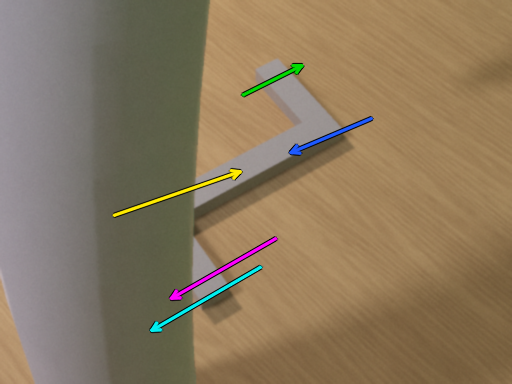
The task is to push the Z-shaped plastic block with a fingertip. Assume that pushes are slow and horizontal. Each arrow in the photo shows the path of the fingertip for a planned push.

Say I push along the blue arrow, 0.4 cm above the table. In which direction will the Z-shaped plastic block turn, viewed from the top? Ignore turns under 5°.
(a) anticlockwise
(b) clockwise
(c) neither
c
